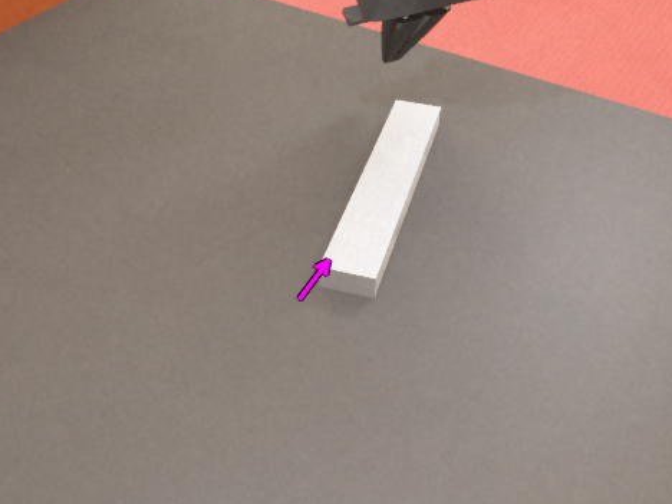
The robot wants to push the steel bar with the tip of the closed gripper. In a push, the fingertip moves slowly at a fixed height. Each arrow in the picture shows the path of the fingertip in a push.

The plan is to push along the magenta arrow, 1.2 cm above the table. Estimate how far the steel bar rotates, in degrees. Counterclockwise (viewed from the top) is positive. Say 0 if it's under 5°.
0
